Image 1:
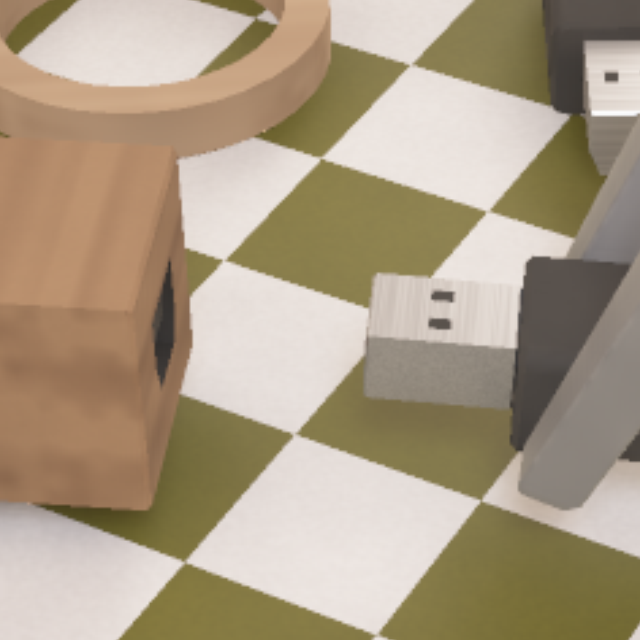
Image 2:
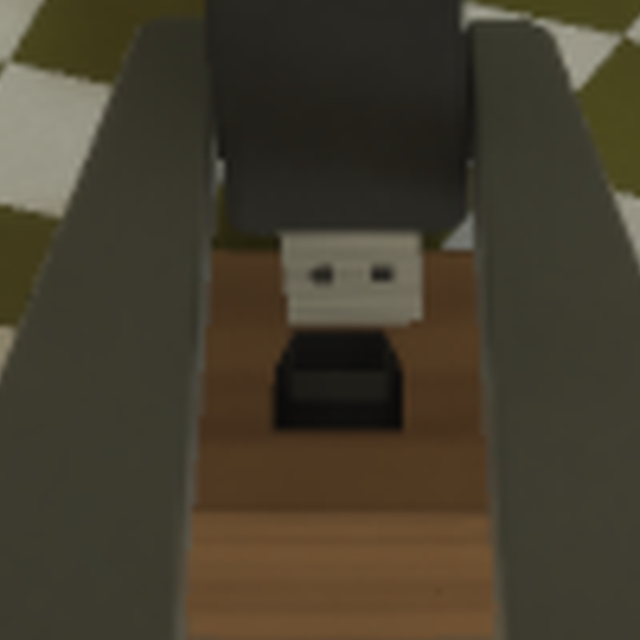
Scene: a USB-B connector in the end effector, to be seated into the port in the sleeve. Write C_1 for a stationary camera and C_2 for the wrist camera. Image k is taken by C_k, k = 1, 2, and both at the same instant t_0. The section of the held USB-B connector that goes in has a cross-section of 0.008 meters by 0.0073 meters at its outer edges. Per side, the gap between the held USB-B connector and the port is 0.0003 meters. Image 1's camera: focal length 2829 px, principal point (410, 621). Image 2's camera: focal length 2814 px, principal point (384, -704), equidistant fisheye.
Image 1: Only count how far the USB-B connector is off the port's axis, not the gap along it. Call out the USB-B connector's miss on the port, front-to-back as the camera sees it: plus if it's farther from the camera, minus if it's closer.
-1.7 mm
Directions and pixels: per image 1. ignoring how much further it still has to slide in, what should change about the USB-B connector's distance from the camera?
make it farther
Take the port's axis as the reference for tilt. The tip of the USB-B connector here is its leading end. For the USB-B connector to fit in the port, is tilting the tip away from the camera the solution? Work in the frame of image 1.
Yes
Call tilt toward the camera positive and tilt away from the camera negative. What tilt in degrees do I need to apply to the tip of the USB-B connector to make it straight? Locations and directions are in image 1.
-3.8°
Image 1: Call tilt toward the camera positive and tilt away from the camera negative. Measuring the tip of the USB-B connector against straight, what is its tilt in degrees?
+3.8°
